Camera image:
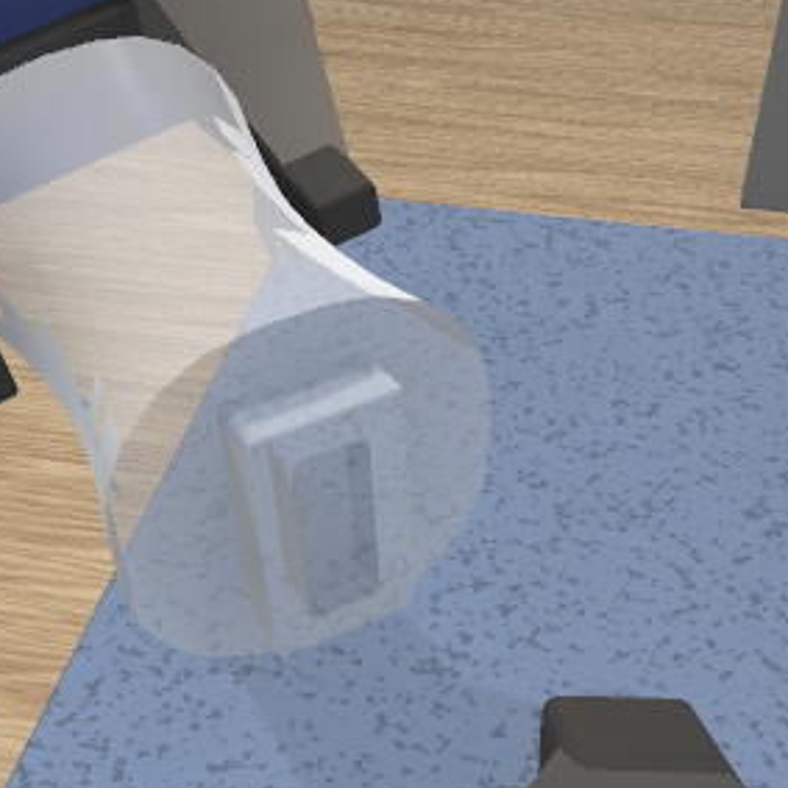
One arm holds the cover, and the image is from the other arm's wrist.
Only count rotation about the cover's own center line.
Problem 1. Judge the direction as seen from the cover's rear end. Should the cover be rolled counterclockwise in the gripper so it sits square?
No
